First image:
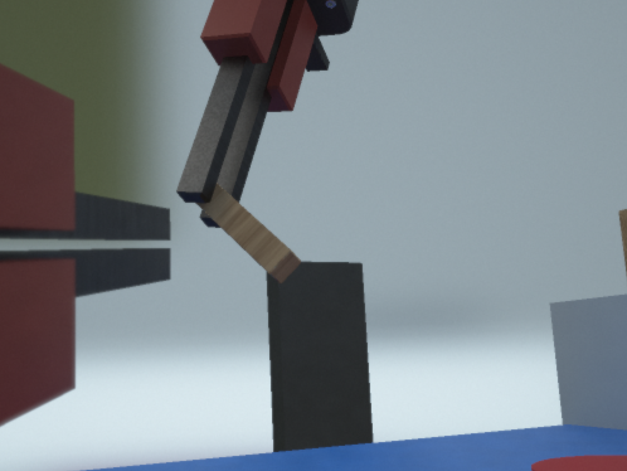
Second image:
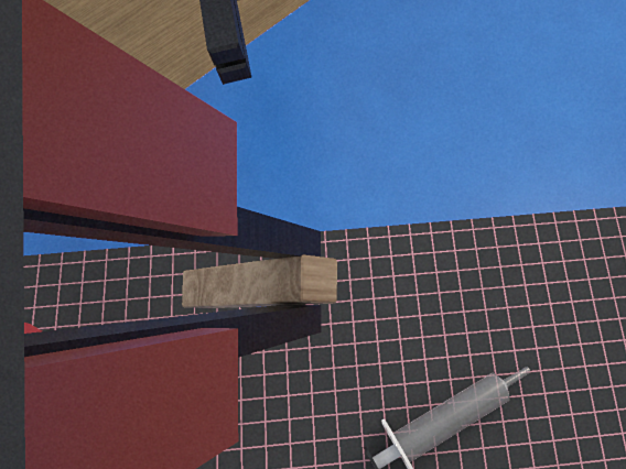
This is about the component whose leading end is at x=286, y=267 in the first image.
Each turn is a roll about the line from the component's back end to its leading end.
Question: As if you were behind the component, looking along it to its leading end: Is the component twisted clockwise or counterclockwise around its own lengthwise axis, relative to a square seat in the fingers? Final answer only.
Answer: clockwise
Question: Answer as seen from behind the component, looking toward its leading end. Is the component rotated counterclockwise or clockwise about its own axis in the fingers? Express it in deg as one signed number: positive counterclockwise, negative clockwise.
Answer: -4
